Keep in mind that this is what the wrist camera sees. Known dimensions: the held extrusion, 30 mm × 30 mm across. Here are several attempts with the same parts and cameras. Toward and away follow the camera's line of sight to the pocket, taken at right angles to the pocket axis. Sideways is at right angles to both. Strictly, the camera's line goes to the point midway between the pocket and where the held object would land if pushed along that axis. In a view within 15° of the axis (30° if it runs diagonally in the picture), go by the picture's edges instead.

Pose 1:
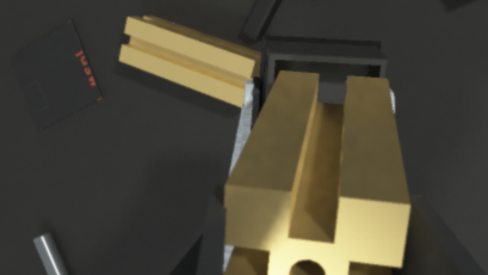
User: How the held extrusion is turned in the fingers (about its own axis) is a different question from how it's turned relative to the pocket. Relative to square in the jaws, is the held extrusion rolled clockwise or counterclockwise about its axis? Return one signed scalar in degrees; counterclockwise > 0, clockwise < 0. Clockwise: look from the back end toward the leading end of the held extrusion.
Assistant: 0

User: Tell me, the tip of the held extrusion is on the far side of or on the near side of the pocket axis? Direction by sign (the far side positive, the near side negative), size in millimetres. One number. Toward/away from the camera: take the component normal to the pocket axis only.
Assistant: 0.0

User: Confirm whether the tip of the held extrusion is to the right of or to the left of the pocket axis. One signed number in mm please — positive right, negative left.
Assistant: +0.2

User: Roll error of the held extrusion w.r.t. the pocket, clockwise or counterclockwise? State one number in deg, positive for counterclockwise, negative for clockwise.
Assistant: +1

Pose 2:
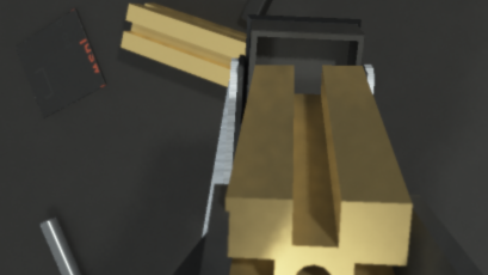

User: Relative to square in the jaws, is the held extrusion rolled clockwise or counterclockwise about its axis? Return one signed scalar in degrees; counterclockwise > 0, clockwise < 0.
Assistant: +3

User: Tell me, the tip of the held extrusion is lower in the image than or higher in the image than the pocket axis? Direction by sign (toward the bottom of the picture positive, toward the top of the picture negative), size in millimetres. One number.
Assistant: +2.4

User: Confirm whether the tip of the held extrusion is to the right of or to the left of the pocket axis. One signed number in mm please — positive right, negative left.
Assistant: -0.6

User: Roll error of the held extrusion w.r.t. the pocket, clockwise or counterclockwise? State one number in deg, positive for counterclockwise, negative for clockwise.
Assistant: +3
